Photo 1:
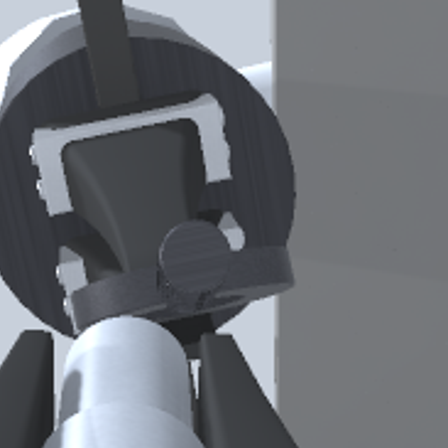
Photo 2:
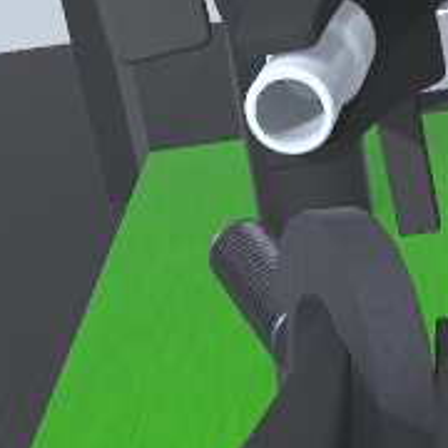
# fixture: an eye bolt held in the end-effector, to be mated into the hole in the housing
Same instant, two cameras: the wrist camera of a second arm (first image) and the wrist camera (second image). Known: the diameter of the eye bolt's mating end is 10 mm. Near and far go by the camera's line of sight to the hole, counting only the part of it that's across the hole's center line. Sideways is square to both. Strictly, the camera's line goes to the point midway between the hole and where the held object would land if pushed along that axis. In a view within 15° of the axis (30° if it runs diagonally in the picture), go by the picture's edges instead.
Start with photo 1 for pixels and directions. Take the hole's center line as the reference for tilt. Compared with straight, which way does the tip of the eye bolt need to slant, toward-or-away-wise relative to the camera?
Away from the camera
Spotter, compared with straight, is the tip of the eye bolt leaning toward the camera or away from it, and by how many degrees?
Toward the camera, 28°
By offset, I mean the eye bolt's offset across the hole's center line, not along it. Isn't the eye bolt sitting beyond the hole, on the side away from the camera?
No
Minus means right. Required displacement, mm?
8.9 mm
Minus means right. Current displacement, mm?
-8.9 mm
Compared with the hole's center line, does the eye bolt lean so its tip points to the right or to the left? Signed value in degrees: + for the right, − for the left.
2
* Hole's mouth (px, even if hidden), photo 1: (126, 372)
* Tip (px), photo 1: (195, 256)
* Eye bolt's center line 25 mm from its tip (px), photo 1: (187, 278)
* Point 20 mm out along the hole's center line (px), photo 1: (128, 304)
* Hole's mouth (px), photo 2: (289, 112)
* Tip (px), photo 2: (242, 251)
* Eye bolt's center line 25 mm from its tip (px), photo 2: (296, 319)
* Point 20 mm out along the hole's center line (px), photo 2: (263, 160)
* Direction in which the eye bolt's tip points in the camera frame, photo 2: [-0.34, -0.36, 0.87]
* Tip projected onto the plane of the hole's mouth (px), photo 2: (284, 168)
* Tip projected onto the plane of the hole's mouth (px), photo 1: (205, 350)
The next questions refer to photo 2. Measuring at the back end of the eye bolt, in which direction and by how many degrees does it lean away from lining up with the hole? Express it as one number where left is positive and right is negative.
-21°
